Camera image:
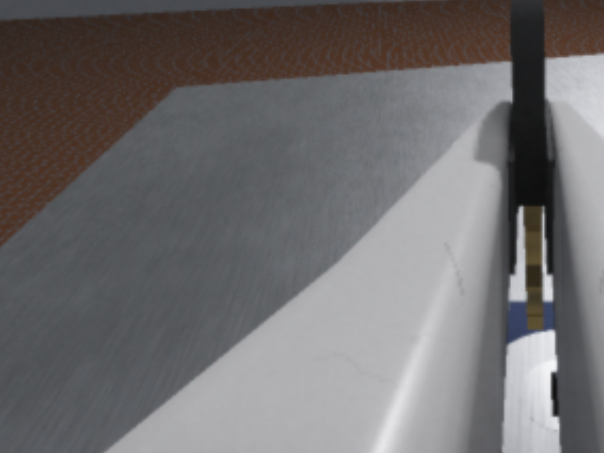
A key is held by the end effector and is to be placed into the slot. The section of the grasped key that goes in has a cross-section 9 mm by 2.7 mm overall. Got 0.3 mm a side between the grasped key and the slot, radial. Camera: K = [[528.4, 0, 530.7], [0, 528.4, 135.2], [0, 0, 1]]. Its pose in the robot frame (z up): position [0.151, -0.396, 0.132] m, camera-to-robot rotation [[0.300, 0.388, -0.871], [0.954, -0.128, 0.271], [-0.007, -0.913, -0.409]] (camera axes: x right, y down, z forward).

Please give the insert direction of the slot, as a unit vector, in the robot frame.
[0.00, 0.00, -1.00]

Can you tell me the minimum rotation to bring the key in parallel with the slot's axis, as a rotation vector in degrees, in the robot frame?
[-1, 0, 0]

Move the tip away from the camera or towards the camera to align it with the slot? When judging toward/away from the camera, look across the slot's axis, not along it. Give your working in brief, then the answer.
Tip at (535, 323), slot at (560, 392)
Gap along the axis ≈ 14.5 mm
Pushed straight in, it lands at (535, 383)
Its miss has a component of 8.4 px away from the camera
Scale that way ≈ 4.61 px/mm
Offset = 8.4 / 4.61 = 1.8 mm
Answer: towards

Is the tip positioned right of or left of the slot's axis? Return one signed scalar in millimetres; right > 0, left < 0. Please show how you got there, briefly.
Tip at (535, 323), slot at (560, 392)
Gap along the axis ≈ 14.5 mm
Pushed straight in, it lands at (535, 383)
Its miss has a component of 25.0 px left
Scale that way ≈ 5.46 px/mm
Offset = 25.0 / 5.46 = 4.6 mm
Answer: -4.6

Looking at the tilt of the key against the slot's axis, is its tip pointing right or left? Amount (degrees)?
1° right

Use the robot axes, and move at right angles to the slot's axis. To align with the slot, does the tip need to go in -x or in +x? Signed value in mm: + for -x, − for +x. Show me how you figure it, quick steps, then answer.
Move right ≈ 4.6 mm, along [0.33, 0.94, 0.00]
Move away from the camera ≈ -1.8 mm, along [-0.94, 0.33, 0.00]
x: 4.6 × 0.33 + -1.8 × -0.94 = 3.2 mm
Answer: -3.2

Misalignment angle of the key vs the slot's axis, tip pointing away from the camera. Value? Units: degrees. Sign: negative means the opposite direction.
+1

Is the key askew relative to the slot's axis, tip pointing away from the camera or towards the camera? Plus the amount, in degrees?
1° away
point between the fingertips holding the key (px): (531, 148)
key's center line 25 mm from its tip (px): (532, 200)
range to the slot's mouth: 10.7 cm
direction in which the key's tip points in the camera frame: [0.02, 0.91, 0.42]
